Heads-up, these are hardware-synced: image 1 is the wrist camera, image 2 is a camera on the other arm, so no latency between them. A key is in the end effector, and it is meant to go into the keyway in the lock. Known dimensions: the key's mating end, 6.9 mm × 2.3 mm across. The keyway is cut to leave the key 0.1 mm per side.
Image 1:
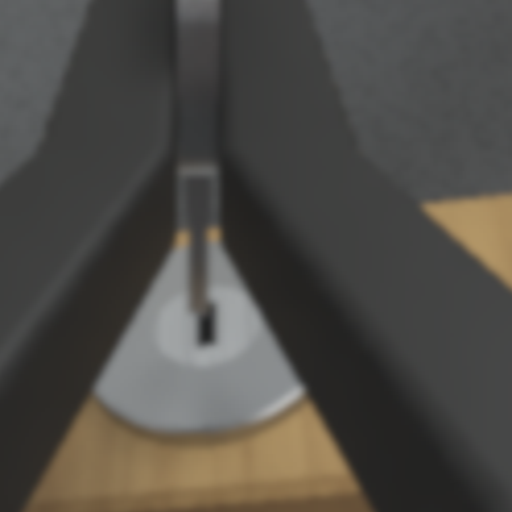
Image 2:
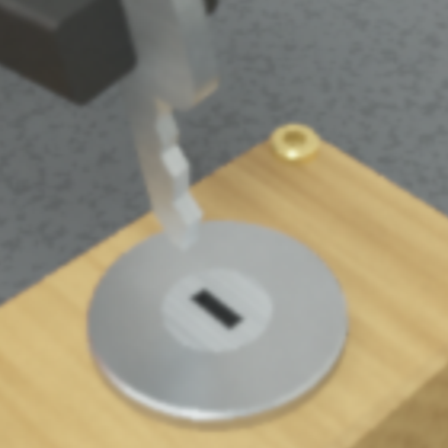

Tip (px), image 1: (198, 307)
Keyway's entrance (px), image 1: (206, 324)
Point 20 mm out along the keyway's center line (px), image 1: (180, 190)
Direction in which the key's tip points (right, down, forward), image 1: [0.00, 0.87, 0.49]
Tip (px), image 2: (185, 240)
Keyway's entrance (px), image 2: (216, 308)
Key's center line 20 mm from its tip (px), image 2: (152, 112)
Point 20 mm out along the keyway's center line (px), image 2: (212, 176)
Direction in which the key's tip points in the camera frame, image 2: [0.17, 0.83, 0.53]
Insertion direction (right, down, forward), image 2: [0.02, 0.87, 0.49]
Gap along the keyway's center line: 7.4 mm
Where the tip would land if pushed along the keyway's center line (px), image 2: (188, 287)
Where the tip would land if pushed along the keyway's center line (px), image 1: (207, 355)

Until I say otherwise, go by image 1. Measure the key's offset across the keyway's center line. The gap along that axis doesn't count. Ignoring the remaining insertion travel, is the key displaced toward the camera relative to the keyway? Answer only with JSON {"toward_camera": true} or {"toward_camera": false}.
{"toward_camera": true}

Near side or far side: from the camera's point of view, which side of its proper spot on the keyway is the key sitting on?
Near side

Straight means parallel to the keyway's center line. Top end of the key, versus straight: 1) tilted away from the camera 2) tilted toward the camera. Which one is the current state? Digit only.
2

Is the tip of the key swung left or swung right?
It's swung left.

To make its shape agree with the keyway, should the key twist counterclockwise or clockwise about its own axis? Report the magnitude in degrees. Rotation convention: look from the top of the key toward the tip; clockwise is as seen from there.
0°

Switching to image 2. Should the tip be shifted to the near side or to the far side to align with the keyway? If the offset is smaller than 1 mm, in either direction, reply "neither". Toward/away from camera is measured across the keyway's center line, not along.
Near side

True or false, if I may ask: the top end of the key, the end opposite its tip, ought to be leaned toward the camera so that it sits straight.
False

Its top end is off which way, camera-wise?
Toward the camera.
